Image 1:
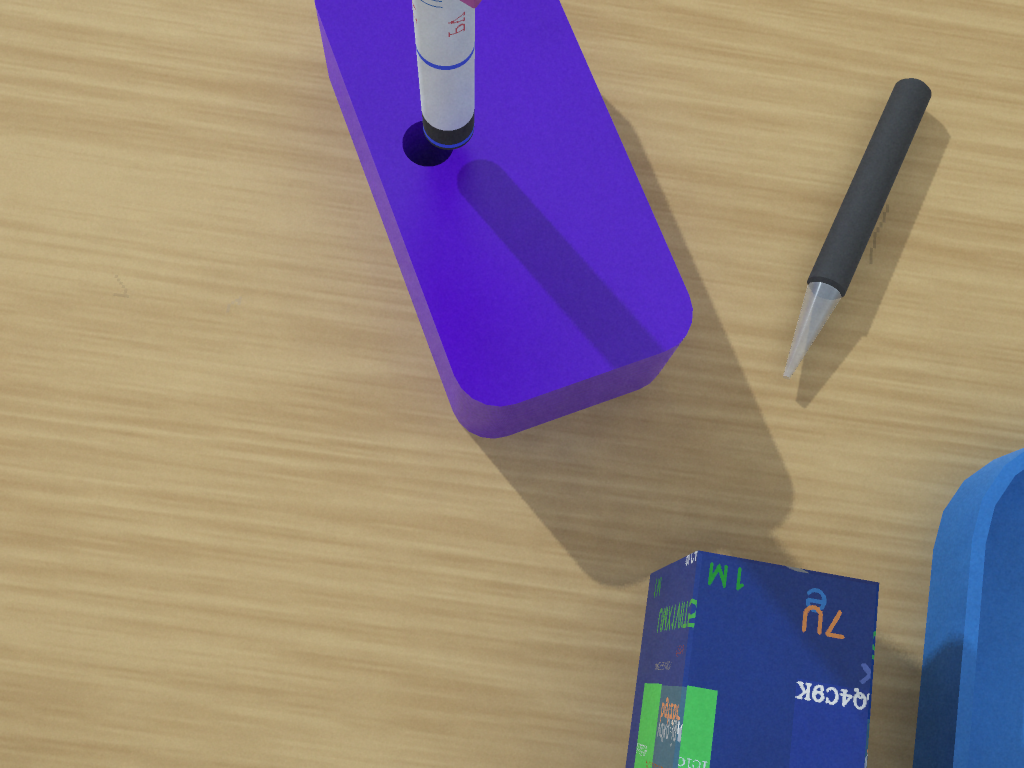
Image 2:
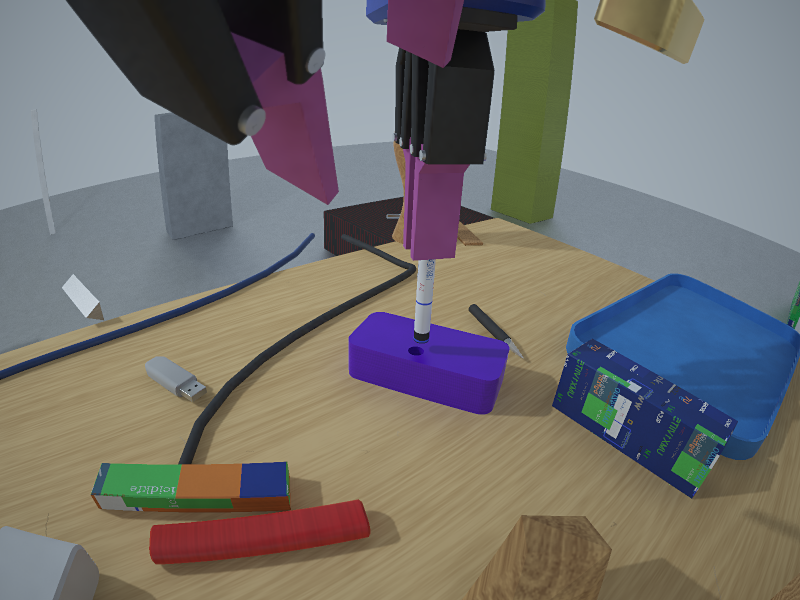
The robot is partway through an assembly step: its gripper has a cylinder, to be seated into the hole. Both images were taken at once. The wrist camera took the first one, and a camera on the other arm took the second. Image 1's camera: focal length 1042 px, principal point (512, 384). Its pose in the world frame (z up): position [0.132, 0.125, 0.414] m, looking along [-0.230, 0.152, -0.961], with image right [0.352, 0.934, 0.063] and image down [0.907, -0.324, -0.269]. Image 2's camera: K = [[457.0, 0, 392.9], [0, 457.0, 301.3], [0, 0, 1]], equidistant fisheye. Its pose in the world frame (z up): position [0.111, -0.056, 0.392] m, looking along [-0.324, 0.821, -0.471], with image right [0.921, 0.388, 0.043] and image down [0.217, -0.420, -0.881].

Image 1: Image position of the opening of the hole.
(428, 143)
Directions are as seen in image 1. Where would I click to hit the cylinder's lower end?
(448, 126)
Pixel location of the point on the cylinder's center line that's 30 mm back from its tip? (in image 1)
(444, 24)
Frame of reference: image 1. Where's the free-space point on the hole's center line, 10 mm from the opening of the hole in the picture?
(427, 114)
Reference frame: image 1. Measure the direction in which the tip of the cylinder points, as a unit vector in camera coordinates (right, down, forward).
[-0.04, 0.26, 0.96]
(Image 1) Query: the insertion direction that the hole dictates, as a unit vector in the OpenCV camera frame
[-0.06, 0.27, 0.96]
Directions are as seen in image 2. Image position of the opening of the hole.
(416, 350)
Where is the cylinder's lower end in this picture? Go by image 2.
(421, 339)
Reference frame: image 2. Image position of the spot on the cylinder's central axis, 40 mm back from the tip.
(425, 276)
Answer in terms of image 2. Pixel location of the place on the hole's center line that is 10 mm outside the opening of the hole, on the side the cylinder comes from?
(417, 336)
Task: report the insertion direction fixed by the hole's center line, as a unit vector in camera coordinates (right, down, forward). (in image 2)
[-0.04, 0.88, 0.47]
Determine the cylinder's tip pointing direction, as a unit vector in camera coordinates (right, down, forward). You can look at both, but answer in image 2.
[-0.03, 0.87, 0.49]
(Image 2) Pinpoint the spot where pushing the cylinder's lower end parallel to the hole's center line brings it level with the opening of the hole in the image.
(420, 348)
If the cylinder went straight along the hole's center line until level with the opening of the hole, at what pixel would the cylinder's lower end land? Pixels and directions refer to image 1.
(448, 145)
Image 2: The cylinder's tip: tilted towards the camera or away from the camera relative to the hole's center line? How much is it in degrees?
Away, 1.4 degrees
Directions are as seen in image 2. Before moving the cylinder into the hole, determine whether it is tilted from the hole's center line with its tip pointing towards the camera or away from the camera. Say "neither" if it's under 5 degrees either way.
neither
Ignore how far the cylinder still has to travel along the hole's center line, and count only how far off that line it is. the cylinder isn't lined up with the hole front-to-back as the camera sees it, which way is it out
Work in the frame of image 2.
back, away from the camera
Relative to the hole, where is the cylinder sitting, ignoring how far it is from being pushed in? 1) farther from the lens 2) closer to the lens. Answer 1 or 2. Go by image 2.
1
